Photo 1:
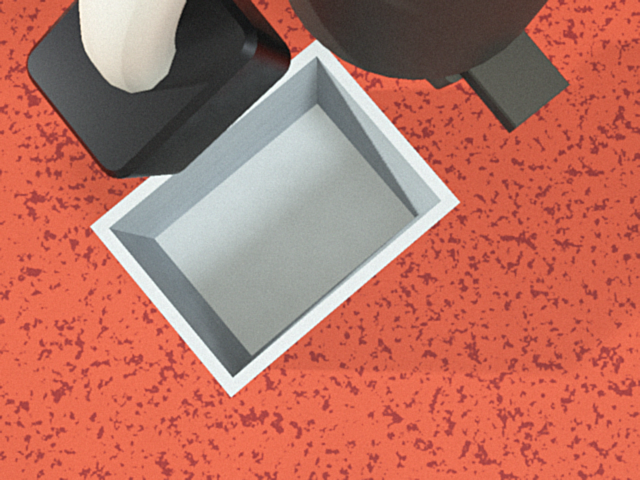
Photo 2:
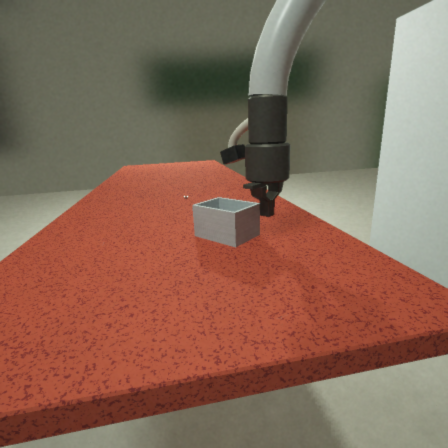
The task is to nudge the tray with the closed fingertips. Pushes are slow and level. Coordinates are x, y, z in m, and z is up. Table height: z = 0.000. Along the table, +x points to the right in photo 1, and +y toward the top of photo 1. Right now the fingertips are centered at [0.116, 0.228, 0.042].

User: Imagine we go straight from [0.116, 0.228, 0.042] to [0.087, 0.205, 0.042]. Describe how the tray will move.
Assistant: It slides, and turns counterclockwise by about 10° (seen from above).
